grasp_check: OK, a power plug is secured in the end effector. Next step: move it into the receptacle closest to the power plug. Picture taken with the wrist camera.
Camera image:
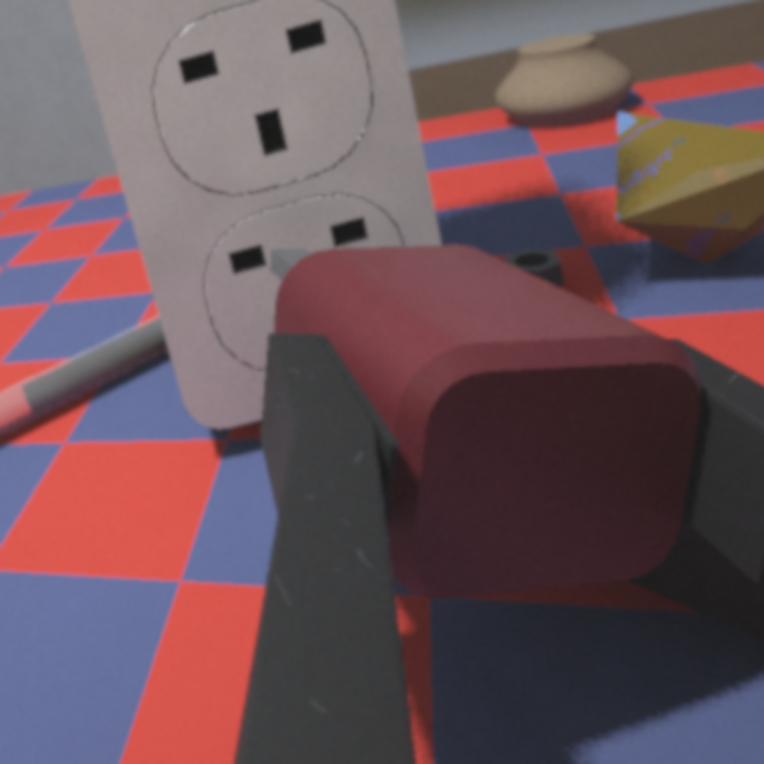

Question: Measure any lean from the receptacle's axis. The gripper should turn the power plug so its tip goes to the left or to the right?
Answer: So the tip goes to the right.

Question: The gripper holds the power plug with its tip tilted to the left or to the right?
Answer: The tip is tilted to the left.

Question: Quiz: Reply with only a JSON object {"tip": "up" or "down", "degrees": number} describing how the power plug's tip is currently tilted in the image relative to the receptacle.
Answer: {"tip": "down", "degrees": 2}

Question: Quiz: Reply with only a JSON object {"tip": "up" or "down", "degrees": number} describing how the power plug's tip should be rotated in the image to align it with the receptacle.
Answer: {"tip": "up", "degrees": 2}

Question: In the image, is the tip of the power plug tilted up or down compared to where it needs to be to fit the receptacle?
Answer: down

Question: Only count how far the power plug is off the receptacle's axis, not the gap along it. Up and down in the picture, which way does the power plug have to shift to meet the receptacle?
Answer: Down

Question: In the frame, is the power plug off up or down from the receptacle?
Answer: up

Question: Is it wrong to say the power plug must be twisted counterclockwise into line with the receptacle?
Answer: No
